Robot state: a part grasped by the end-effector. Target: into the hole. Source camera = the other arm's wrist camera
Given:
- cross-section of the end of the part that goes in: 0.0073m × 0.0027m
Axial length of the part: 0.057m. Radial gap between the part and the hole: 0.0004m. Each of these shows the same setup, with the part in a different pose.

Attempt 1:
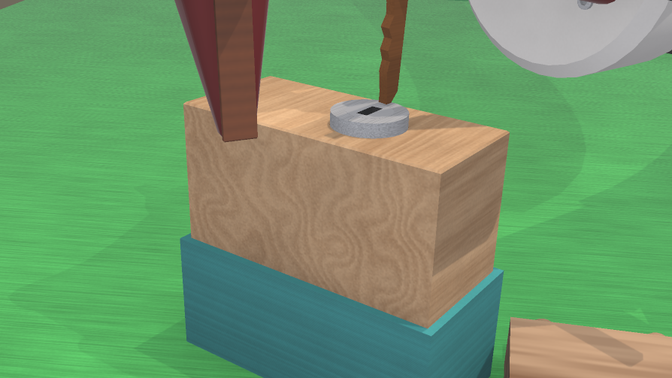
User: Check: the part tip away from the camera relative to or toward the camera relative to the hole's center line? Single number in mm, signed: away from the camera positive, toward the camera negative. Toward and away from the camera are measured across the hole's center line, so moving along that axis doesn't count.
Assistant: 6.4

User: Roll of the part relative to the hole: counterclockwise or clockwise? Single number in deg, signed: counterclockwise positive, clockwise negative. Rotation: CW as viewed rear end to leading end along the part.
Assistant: -5

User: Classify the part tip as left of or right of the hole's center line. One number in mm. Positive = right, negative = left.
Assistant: 4.0

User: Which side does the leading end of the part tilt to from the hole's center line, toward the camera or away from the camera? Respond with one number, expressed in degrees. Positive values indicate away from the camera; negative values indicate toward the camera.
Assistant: 2

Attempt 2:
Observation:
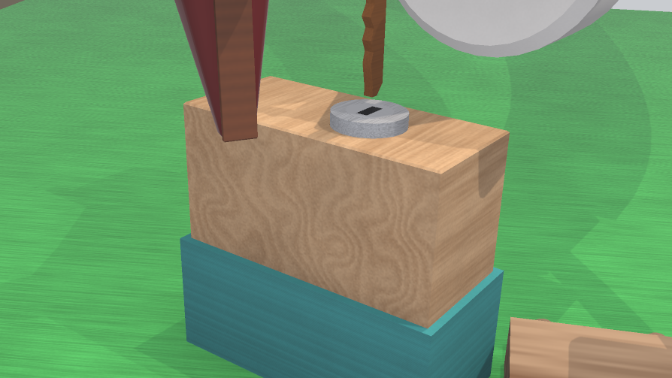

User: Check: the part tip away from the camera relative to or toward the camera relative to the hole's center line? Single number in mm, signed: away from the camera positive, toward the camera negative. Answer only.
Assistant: 0.0

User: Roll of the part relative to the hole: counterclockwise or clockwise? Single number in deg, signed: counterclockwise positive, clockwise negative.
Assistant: 0

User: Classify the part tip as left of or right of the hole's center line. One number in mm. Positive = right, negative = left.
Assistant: 0.0

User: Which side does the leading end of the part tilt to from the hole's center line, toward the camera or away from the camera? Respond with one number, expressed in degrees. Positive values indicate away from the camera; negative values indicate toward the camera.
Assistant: 0

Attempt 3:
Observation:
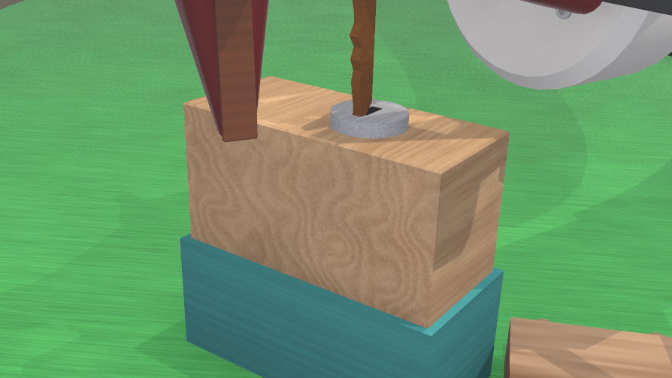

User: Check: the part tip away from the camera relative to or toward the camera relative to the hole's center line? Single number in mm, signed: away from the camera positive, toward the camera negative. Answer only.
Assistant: -4.4

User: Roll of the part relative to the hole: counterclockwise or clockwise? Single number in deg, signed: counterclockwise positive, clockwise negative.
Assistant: -2

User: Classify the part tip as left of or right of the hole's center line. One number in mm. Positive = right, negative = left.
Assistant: -2.8

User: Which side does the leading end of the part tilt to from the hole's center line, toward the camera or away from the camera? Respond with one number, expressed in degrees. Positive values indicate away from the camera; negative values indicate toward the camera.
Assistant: 0

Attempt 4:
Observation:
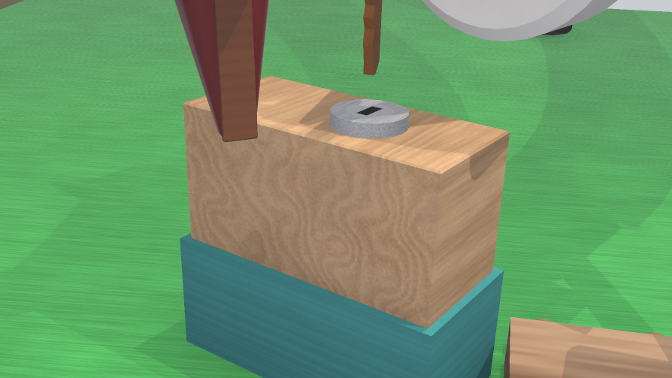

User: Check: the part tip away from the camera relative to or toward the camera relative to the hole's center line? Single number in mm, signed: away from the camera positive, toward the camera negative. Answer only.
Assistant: 1.9

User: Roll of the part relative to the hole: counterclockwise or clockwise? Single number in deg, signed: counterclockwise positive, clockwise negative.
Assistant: 13

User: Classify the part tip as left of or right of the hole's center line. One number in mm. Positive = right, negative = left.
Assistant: -0.5

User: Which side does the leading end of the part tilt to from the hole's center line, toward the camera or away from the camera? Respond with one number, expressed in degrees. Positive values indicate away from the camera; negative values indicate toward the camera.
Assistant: 0

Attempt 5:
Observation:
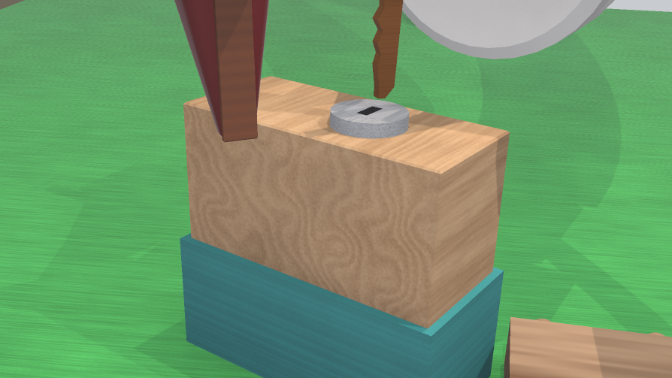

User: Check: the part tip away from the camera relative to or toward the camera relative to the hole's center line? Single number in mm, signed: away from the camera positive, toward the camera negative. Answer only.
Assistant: 3.8

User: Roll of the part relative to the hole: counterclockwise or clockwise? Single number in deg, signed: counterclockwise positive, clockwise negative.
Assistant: -26

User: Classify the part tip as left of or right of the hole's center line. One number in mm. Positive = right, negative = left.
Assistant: 2.5

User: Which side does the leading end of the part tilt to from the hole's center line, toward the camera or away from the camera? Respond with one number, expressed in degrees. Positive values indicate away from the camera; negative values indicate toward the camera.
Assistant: 1

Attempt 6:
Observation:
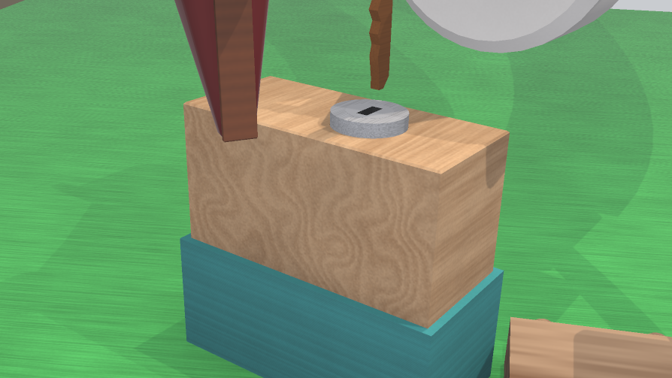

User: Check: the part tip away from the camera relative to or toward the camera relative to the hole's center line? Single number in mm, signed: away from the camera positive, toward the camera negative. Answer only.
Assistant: 3.0

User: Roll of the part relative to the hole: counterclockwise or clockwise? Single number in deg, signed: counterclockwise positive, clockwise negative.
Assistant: 0

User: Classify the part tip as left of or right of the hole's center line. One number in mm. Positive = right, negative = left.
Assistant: 1.7

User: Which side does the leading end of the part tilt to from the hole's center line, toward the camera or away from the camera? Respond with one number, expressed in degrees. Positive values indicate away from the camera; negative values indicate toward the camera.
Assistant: 0

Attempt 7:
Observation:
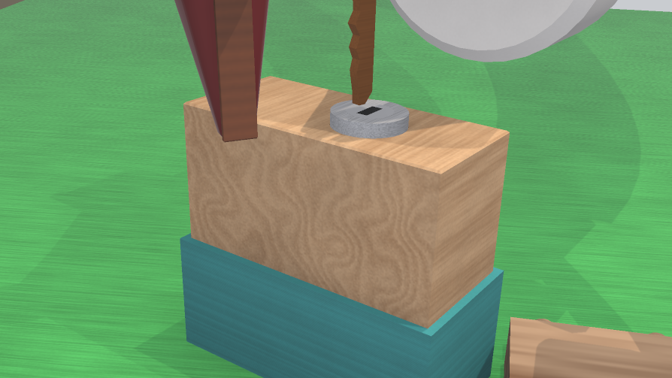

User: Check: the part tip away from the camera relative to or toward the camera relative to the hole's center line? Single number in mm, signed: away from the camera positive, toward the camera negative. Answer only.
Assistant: -3.0

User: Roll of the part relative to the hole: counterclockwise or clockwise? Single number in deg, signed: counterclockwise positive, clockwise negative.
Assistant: -11

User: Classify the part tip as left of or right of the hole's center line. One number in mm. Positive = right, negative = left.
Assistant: -3.1

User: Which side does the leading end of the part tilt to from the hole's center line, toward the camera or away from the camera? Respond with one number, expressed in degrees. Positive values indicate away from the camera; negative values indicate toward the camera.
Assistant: 0

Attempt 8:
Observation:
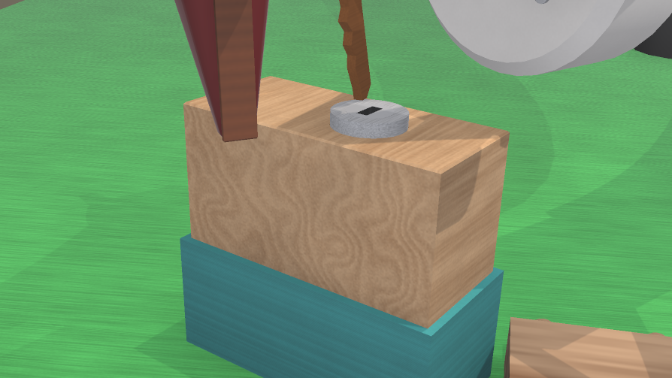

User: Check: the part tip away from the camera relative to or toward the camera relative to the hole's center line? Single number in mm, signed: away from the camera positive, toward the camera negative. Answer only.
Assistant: -4.5

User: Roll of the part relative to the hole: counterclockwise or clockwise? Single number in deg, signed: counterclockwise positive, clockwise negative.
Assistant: 0

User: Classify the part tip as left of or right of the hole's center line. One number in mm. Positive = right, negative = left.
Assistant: -2.6

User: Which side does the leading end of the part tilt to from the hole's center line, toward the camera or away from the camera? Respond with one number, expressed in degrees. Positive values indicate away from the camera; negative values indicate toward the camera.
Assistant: 3
